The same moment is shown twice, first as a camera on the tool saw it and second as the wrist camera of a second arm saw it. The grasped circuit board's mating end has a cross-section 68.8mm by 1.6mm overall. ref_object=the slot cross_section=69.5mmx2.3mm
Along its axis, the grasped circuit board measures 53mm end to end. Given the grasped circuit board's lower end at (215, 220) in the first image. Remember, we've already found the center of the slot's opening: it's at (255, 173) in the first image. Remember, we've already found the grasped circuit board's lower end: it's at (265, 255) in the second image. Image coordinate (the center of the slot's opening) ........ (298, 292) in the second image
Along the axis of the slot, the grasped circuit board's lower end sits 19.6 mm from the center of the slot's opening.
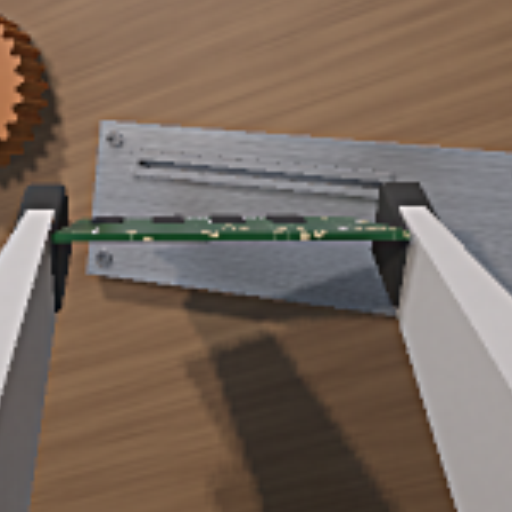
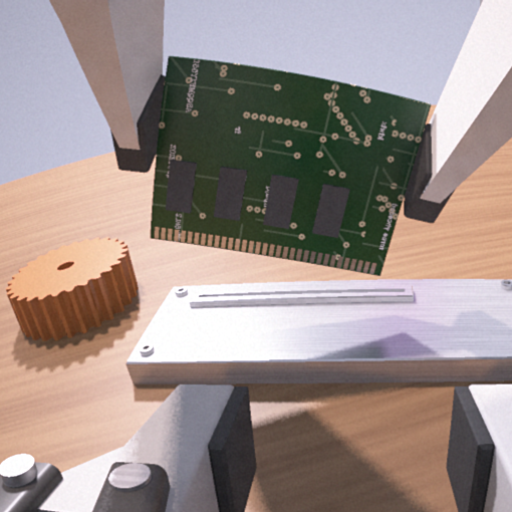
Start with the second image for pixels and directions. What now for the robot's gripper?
Tilt the grasped circuit board's rear end 15.8 deg left, pivoting on its leading end. Turn it 5.5 deg clockwise, as seen from its rear end. Shift the grasped circuit board 8.7 mm right and 10.8 mm to the far side. Then guide it straight in.
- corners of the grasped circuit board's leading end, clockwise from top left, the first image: (87, 218), (342, 216), (342, 222), (87, 224)
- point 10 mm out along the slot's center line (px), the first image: (249, 174)
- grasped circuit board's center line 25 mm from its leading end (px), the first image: (222, 226)
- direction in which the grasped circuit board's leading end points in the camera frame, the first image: [-0.02, 0.11, 0.99]
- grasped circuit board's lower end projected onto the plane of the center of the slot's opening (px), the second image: (273, 312)
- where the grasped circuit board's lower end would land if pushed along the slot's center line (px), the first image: (230, 215)
